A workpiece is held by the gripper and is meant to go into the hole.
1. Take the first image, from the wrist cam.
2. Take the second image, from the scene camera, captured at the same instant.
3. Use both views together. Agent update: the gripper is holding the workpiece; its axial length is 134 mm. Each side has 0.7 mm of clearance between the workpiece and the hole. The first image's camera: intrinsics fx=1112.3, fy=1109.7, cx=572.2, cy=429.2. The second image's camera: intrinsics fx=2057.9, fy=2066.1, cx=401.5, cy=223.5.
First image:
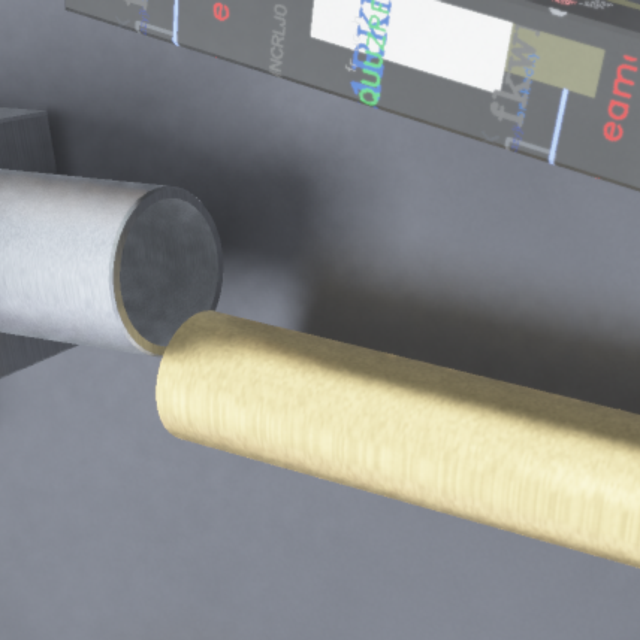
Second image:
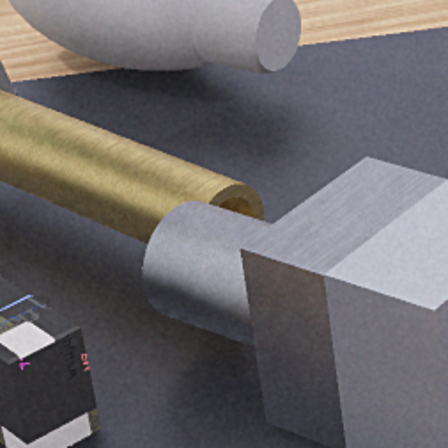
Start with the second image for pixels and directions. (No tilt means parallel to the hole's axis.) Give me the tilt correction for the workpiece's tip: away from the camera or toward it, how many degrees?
Away from the camera, 4°
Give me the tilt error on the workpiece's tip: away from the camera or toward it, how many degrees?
Toward the camera, 4°
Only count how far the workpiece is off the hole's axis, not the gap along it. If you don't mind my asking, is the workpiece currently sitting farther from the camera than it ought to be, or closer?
farther
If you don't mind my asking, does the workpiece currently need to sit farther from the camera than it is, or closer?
closer
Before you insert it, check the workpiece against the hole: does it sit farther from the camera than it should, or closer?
Farther
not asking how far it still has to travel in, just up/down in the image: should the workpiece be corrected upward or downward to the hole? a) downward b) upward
a
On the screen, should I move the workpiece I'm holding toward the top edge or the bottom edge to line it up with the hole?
bottom
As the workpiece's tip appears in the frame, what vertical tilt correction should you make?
Tip tilted up
